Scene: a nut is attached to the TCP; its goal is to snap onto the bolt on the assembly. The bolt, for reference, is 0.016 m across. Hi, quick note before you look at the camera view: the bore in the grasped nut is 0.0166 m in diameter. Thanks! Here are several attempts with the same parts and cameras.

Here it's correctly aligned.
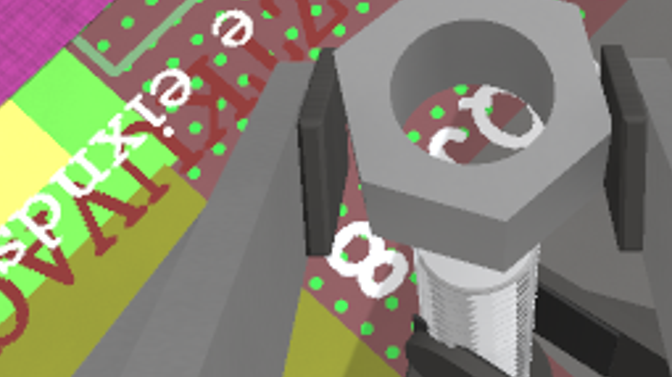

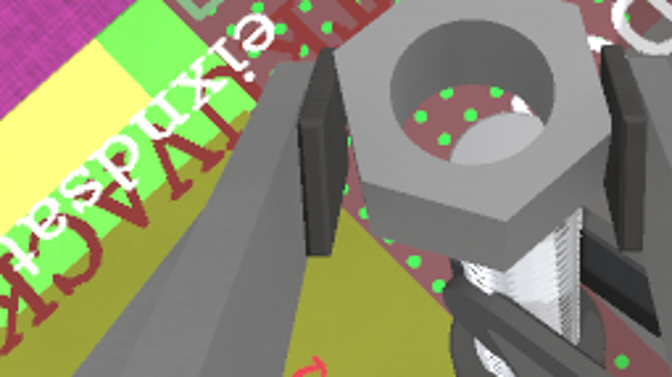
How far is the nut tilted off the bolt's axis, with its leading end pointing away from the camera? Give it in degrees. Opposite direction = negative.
-1
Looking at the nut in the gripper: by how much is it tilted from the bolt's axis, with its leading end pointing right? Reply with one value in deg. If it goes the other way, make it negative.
-3
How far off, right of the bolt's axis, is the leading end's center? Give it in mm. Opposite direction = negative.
-4.0
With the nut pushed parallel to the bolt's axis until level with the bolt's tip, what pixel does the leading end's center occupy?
(478, 183)
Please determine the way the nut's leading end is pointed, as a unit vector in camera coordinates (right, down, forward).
[-0.03, 0.38, 0.93]

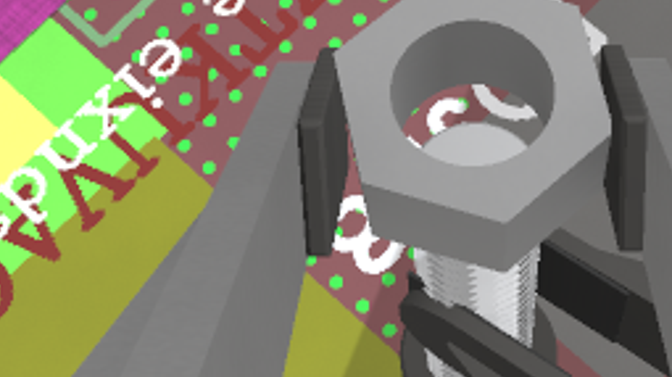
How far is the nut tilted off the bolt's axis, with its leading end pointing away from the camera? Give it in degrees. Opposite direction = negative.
0
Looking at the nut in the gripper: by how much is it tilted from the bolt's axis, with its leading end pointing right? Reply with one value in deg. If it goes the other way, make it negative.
0
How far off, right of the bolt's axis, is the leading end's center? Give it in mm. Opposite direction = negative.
0.0
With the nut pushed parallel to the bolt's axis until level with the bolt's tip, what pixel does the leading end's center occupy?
(474, 182)
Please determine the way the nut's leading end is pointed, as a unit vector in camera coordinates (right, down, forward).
[-0.03, 0.37, 0.93]

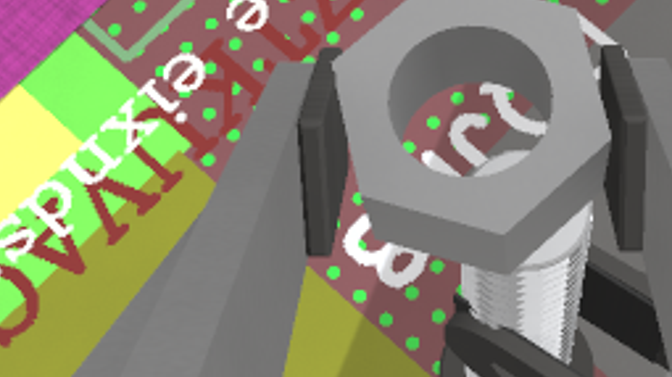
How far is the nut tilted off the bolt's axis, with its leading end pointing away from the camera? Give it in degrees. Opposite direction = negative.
4
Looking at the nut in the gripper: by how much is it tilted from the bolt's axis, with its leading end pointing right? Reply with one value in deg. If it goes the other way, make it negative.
2
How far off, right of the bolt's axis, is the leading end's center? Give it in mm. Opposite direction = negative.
-5.6
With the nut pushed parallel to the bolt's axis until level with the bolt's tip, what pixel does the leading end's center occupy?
(477, 196)
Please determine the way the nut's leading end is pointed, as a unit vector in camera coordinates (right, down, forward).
[0.01, 0.30, 0.95]

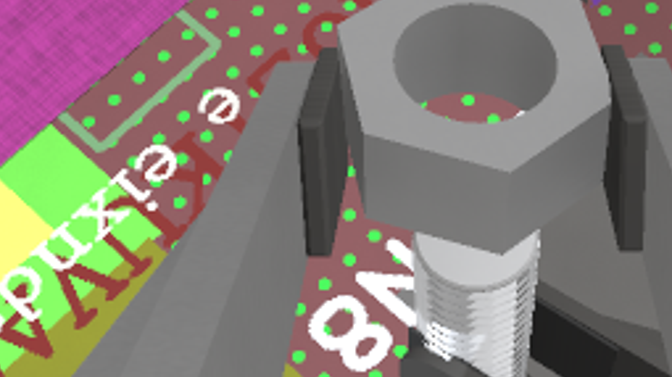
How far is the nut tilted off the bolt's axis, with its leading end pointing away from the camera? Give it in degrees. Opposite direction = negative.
-9
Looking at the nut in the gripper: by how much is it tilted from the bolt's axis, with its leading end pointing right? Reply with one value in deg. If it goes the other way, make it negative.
-2
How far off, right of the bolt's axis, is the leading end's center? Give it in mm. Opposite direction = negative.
-0.8
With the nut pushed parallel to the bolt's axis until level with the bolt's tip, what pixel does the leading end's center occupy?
(468, 246)
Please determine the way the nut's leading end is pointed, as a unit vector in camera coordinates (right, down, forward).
[-0.08, 0.58, 0.81]

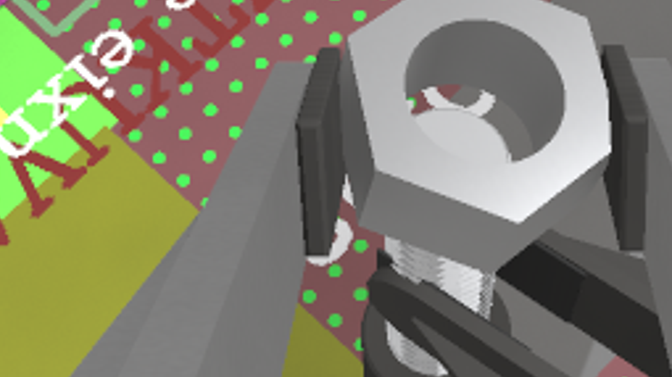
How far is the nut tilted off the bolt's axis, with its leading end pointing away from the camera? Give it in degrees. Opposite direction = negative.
-1
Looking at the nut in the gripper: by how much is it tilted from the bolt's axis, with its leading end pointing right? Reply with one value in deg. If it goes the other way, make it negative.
-9
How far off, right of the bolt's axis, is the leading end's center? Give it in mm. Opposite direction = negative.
1.3
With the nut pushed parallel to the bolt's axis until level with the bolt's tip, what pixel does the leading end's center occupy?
(454, 217)
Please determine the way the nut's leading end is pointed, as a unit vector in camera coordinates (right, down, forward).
[-0.24, 0.38, 0.89]

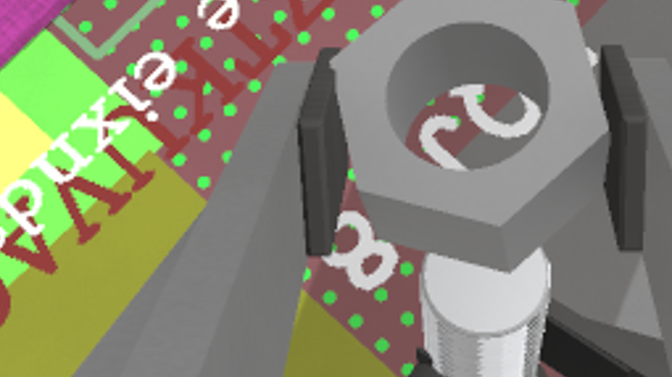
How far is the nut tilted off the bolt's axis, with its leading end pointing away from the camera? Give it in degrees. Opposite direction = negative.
0
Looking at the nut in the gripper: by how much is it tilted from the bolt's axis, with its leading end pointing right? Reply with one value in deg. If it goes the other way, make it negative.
6
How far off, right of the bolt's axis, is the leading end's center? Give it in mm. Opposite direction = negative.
-1.2
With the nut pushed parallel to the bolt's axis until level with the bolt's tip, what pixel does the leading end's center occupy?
(477, 216)
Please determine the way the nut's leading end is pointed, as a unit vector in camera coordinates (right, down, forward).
[0.05, 0.34, 0.94]

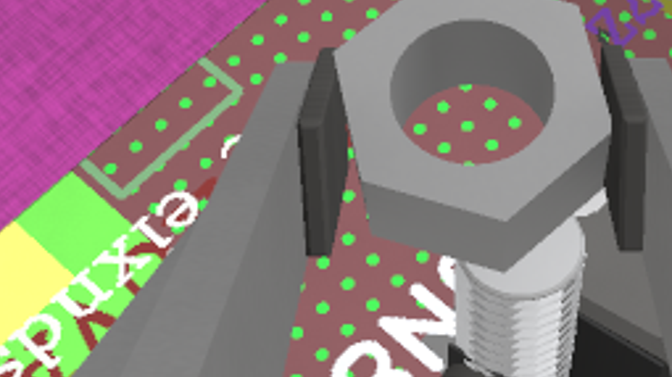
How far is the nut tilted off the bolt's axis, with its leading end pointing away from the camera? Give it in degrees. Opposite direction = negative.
8
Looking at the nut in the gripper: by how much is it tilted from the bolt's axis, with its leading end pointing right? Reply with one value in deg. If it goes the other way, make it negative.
1
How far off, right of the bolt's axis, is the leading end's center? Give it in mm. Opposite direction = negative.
-5.6
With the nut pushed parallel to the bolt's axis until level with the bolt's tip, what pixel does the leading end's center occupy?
(473, 234)
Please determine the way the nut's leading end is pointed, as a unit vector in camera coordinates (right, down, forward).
[-0.03, 0.38, 0.93]
